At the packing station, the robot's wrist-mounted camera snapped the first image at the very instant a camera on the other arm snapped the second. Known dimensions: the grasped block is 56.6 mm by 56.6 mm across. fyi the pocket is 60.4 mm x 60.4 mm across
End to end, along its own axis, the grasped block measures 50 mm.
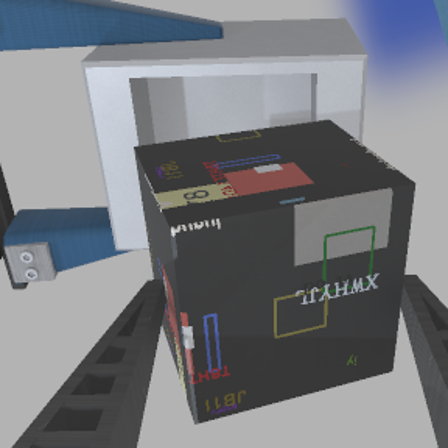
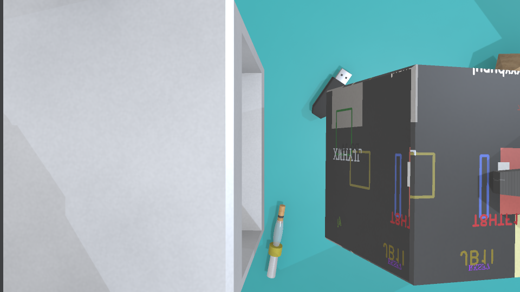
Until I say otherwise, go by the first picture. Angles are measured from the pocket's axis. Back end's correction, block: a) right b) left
b
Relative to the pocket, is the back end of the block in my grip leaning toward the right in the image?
Yes
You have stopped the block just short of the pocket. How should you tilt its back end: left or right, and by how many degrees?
Left, 19°
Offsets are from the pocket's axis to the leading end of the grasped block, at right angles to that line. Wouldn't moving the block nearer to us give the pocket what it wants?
Yes
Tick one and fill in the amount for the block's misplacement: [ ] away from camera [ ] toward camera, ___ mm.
Away from camera, 4 mm
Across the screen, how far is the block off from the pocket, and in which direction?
6 mm to the right
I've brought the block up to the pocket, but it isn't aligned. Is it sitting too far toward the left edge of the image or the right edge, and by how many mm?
The right edge, 6 mm
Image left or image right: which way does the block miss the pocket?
Image right
